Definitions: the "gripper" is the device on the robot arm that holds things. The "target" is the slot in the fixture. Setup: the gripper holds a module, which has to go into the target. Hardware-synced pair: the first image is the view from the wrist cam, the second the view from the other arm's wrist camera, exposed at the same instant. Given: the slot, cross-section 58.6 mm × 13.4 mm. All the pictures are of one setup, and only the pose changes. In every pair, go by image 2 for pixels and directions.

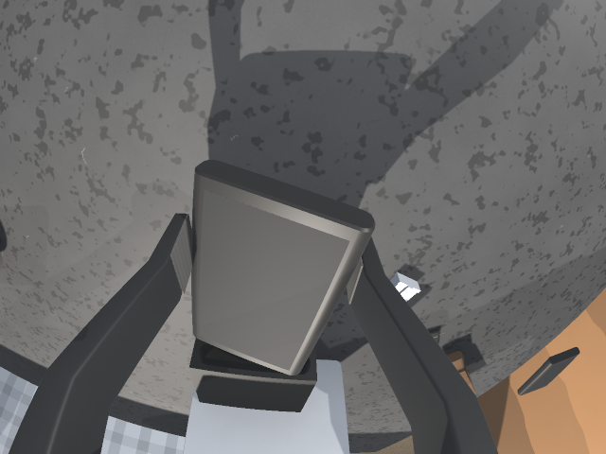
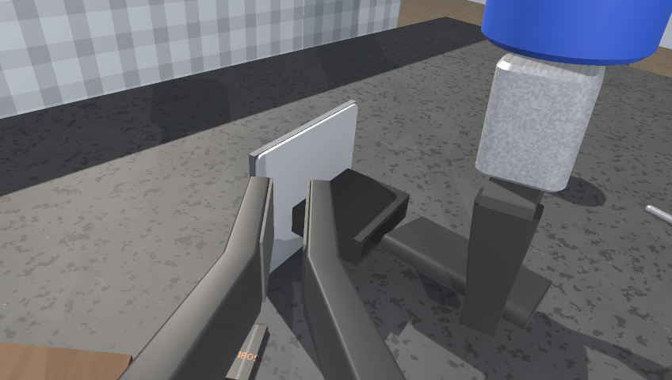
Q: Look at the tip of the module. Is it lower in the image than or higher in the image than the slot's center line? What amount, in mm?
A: higher, 3.0 mm
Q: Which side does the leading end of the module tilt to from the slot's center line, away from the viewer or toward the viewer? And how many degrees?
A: away, 3°
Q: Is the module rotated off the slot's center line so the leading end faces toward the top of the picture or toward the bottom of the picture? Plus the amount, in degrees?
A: up, 3°
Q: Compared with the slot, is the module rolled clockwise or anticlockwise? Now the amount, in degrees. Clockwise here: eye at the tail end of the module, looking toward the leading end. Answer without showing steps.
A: clockwise, 15°
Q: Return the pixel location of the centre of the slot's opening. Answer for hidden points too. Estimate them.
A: (385,228)
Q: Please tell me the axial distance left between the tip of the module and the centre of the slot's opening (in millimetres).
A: 10.2 mm

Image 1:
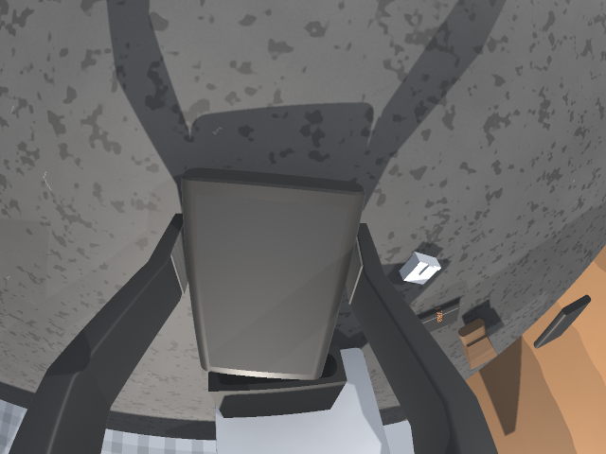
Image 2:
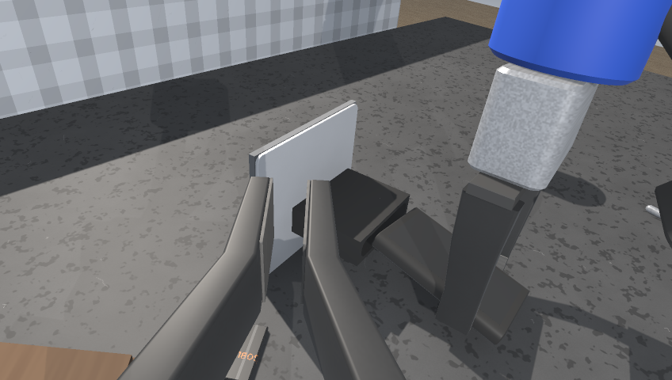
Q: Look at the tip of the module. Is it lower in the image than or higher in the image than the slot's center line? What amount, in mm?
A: higher, 4.9 mm
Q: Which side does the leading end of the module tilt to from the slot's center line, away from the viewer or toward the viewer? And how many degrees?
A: toward, 5°
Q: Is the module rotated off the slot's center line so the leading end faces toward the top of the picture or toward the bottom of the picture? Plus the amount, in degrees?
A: up, 13°
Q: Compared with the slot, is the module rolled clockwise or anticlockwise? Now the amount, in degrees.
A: clockwise, 8°
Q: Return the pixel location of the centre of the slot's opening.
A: (385,228)
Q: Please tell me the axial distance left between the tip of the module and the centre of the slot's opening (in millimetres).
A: 3.4 mm

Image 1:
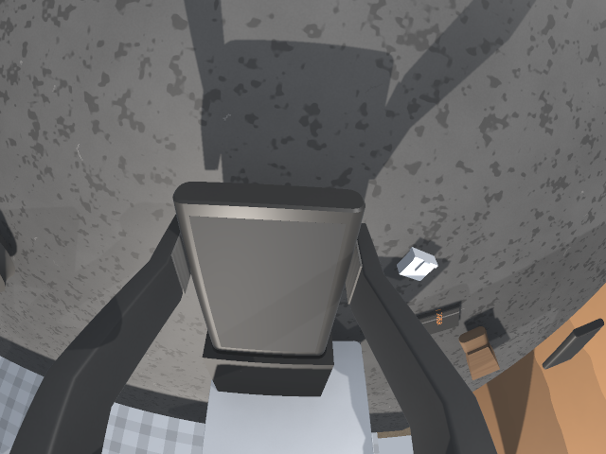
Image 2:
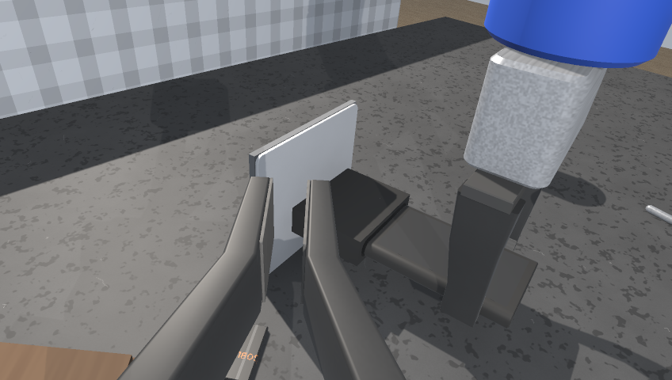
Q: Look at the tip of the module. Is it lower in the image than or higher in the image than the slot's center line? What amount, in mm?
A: 0.0 mm
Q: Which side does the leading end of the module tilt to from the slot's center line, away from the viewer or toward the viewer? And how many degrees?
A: 0°
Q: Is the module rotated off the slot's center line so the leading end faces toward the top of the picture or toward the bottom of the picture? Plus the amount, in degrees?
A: 0°
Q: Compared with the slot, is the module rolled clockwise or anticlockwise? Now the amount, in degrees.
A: 0°
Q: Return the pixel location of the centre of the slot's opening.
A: (385,228)
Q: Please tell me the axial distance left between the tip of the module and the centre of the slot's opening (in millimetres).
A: 1.0 mm
